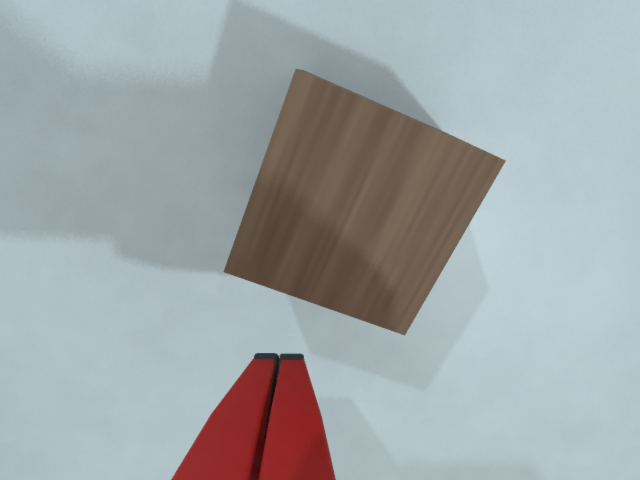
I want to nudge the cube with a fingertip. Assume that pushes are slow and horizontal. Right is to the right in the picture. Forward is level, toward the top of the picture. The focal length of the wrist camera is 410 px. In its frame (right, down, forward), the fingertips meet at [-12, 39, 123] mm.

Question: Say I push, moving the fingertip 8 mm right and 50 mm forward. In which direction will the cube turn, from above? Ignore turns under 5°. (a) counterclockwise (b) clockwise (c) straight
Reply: b

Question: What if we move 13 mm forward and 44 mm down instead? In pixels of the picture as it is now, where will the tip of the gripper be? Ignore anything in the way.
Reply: [288, 267]

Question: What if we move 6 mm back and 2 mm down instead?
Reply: [281, 382]
